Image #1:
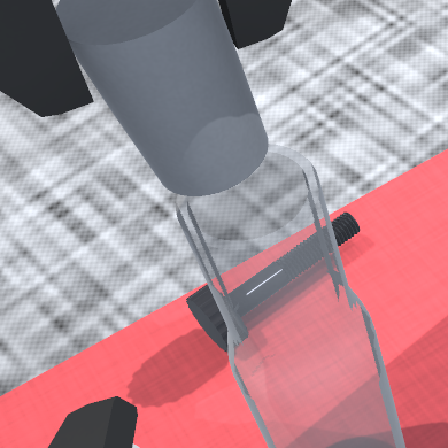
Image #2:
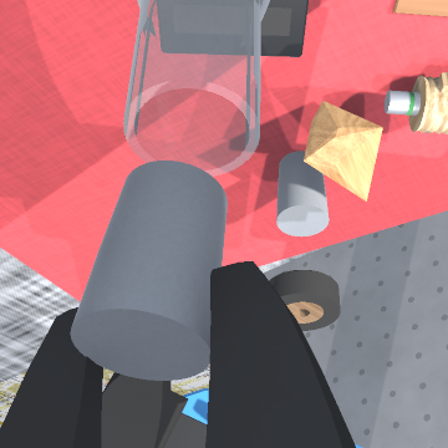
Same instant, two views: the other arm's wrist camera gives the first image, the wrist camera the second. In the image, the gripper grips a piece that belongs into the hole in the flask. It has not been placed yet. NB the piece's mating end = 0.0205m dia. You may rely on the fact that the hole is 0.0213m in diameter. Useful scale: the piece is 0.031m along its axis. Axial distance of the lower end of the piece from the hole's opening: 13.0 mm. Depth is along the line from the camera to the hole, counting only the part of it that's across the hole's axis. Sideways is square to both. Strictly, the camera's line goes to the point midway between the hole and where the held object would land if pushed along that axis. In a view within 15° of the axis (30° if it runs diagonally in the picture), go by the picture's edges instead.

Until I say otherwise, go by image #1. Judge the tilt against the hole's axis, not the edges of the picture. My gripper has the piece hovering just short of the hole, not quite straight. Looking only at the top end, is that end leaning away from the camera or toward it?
Away from the camera.
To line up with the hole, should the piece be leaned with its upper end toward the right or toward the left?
Its upper end should be leaned toward the right.
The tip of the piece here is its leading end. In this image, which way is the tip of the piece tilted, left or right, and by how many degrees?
Right, 5 degrees
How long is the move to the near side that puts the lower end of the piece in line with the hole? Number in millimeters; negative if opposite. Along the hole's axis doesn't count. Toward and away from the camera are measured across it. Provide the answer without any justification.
-2.2
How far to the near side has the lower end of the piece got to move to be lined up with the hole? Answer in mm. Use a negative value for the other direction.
-2.2
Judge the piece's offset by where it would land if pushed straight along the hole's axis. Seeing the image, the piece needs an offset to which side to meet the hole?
The right
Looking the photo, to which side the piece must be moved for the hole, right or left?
Right
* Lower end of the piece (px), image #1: [212, 155]
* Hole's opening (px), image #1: [247, 194]
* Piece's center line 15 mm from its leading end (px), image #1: [175, 83]
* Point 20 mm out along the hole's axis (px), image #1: [216, 108]
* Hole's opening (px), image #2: [192, 132]
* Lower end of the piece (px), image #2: [175, 197]
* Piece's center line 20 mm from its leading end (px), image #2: [154, 290]
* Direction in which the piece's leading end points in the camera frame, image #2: [0.12, -0.81, 0.57]
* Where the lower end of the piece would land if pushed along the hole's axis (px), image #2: [180, 143]
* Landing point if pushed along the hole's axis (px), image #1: [233, 208]
